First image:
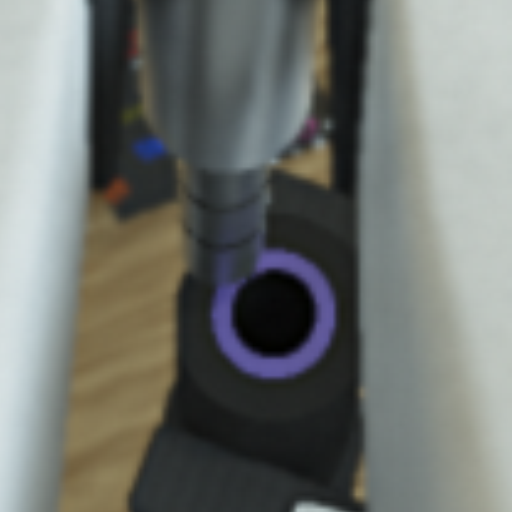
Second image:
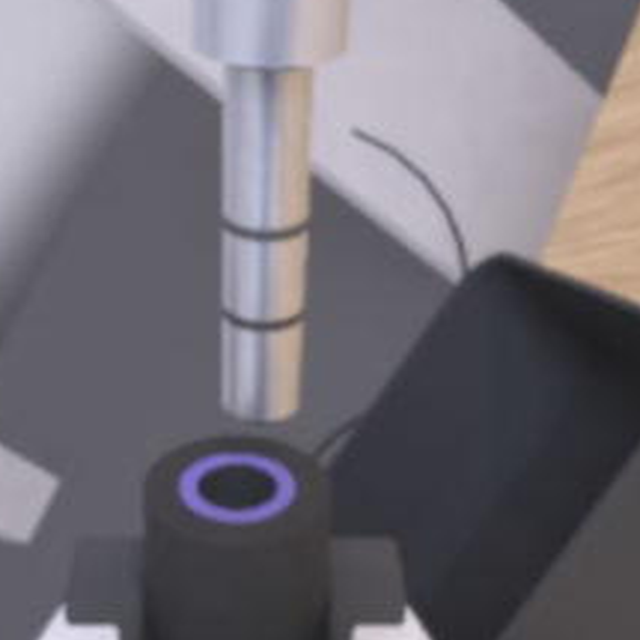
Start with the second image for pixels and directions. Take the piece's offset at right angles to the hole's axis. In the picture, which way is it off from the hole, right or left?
right
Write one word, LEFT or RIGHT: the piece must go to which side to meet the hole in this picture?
LEFT
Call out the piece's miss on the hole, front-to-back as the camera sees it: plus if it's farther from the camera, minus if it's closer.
+5.1 mm
